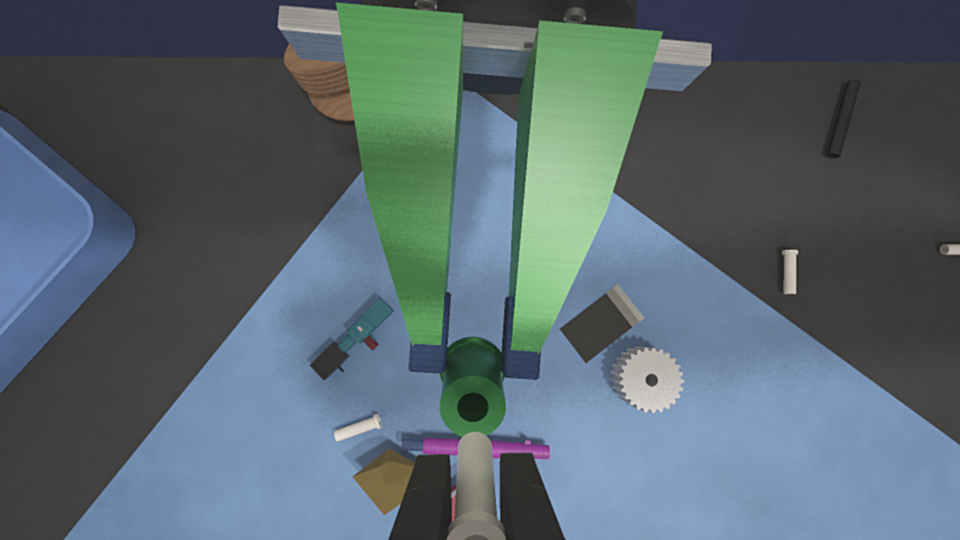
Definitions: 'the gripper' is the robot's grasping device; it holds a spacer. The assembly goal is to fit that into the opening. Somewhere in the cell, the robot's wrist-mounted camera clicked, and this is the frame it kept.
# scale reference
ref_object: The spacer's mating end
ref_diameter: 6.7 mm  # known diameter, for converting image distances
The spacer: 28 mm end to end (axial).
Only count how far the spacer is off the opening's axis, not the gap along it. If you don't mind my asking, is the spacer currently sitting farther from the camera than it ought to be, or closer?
farther

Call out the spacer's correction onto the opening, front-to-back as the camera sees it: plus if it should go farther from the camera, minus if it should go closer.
-2.9 mm

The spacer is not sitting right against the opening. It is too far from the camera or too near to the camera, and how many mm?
Too far from the camera, by 2.9 mm.
